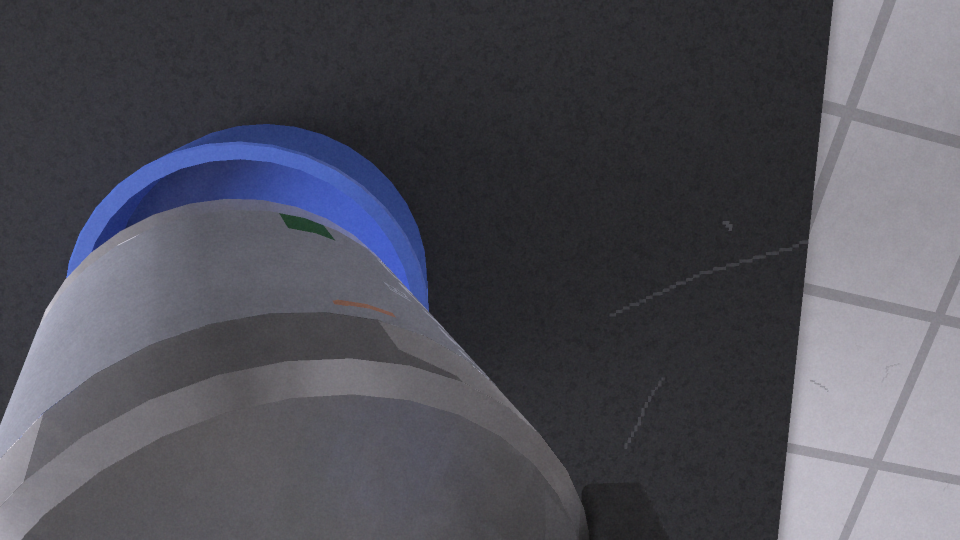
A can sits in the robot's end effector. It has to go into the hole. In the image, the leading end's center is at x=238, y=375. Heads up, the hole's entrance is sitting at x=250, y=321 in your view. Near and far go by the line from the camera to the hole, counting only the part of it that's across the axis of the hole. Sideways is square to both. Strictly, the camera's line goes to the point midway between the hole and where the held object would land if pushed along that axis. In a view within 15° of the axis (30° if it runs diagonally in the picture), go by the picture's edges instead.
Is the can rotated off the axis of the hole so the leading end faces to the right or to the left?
left
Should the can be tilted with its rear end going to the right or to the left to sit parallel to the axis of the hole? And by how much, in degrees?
14.5° left
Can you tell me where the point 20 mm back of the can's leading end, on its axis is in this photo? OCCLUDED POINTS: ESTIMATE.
x=252, y=438
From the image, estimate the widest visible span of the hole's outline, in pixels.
334
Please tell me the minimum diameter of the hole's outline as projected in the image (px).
301
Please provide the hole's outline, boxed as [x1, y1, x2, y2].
[81, 159, 413, 464]
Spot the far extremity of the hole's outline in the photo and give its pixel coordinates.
x=183, y=449
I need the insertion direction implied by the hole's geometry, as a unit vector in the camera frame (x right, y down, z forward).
[-0.09, -0.29, 0.95]
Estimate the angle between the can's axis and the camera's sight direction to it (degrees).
24.3
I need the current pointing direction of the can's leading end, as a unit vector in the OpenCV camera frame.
[-0.36, -0.29, 0.89]
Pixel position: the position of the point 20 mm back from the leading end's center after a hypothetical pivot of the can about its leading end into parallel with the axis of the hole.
x=204, y=441
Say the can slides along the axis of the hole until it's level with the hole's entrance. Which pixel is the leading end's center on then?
x=262, y=326
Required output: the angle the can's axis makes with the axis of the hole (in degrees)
16.4
